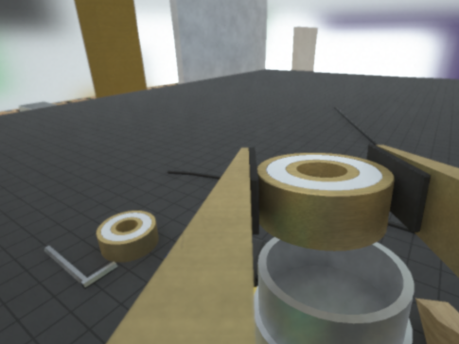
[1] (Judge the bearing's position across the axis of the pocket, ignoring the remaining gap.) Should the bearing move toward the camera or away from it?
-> toward
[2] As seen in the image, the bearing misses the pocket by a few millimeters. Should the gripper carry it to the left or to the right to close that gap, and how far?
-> To the right, 5.0 mm
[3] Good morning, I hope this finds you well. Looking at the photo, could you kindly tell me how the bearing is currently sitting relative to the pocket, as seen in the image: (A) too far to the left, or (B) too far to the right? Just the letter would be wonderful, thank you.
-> A
